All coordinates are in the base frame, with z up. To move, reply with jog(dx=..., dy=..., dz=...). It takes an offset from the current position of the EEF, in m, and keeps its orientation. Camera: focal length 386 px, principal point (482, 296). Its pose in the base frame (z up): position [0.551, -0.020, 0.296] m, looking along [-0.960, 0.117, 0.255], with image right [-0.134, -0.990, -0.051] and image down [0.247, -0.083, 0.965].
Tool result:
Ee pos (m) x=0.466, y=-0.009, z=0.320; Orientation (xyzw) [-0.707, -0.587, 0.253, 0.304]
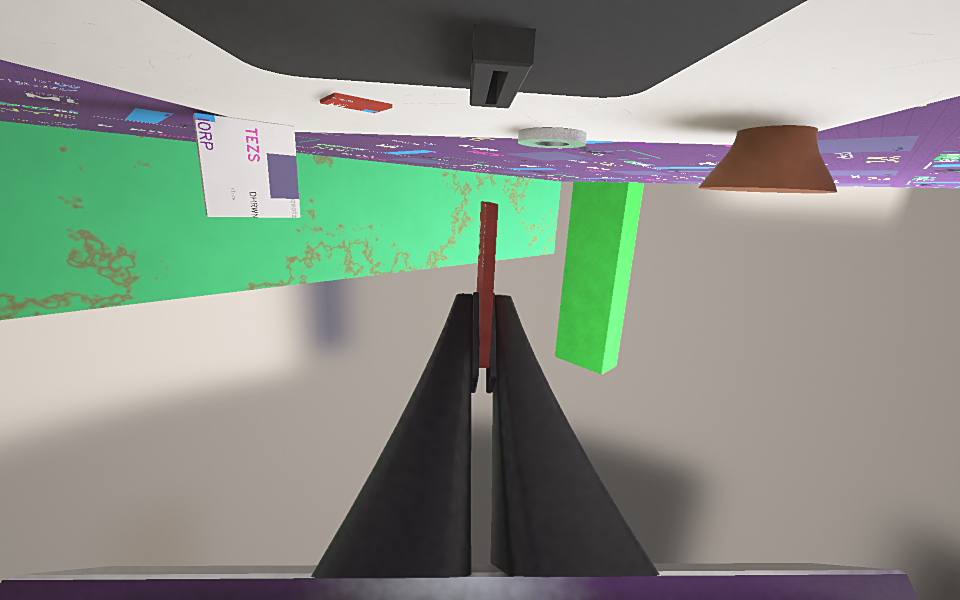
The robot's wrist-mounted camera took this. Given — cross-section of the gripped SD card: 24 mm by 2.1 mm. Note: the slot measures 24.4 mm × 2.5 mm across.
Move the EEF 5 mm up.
jog(dx=0.000, dy=0.000, dz=0.005)
